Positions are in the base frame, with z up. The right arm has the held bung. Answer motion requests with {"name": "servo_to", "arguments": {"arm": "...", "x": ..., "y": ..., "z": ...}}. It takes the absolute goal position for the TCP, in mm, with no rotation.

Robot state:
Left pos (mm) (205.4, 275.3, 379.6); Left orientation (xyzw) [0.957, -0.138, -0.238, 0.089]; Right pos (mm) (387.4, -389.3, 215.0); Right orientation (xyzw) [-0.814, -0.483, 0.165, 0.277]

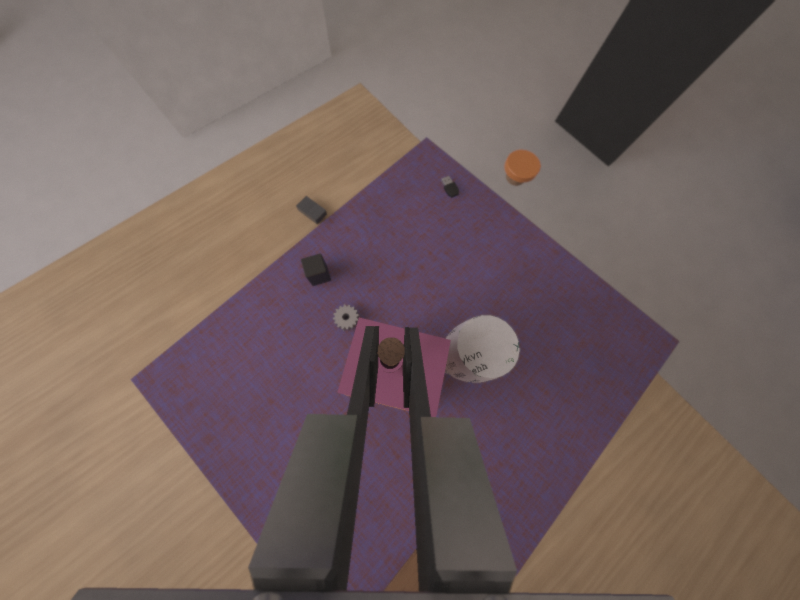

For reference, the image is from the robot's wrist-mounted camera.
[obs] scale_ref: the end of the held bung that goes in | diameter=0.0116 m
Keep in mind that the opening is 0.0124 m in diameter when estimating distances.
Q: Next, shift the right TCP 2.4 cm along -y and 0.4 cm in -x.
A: {"name": "servo_to", "arguments": {"arm": "right", "x": 383.4, "y": -413.3, "z": 215.0}}
